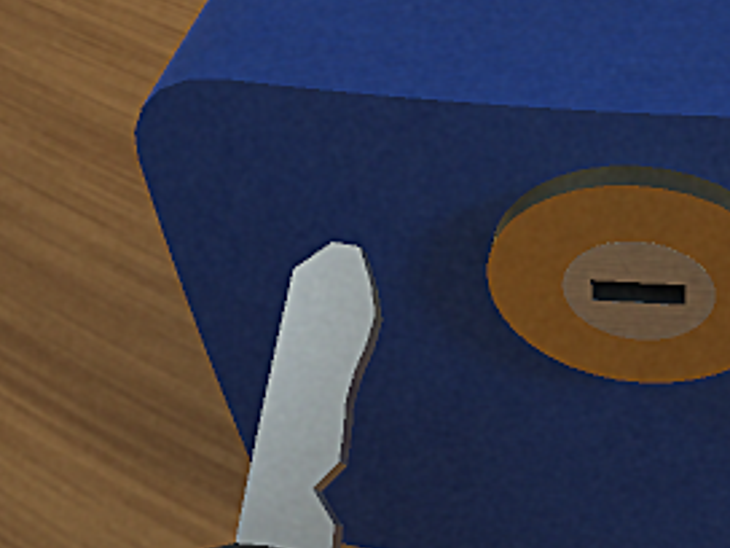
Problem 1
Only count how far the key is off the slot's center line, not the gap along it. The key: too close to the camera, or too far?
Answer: Too close
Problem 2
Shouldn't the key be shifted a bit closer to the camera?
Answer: No
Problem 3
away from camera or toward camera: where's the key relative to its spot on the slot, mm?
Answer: toward camera, 5.7 mm
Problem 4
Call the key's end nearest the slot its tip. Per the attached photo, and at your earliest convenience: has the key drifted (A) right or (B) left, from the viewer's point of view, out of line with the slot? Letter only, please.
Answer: B
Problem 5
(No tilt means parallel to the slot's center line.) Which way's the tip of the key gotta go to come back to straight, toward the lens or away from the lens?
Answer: Away
